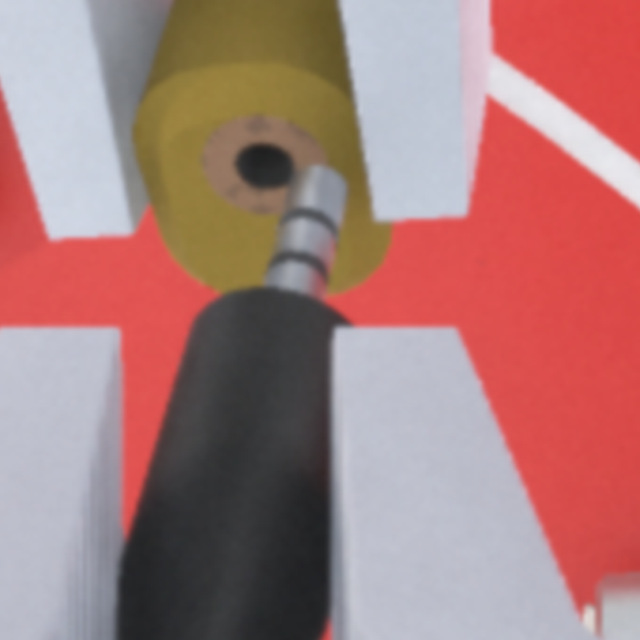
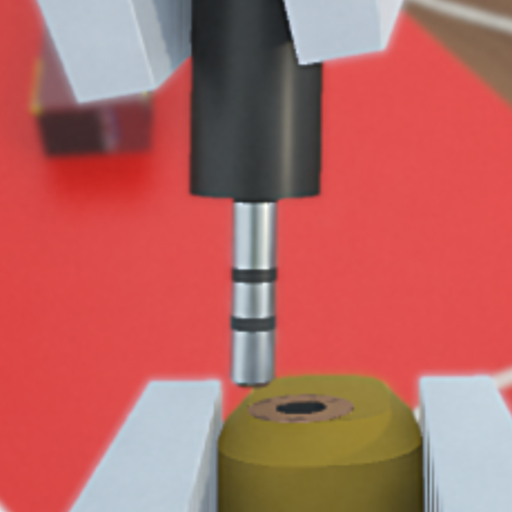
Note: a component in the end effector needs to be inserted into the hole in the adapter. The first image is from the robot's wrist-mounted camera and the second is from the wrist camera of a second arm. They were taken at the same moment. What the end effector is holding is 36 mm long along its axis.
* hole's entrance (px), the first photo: [265, 166]
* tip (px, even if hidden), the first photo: [319, 183]
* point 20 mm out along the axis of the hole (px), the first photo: [208, 428]
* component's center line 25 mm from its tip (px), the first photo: [237, 532]
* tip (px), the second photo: [252, 384]
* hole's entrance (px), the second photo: [301, 408]
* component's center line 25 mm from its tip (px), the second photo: [257, 46]
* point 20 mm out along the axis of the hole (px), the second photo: [297, 136]
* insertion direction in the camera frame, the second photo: [0.02, 1.00, -0.06]
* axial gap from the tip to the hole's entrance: 1.8 mm
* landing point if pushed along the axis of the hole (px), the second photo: [252, 408]
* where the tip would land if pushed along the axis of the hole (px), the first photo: [323, 163]

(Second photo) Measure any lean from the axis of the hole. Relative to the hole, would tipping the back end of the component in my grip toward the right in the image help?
No

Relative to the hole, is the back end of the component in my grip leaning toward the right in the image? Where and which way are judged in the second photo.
Yes

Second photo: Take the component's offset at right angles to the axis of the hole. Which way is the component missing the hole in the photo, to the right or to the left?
It's missing it to the left.

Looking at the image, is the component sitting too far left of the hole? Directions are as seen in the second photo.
Yes
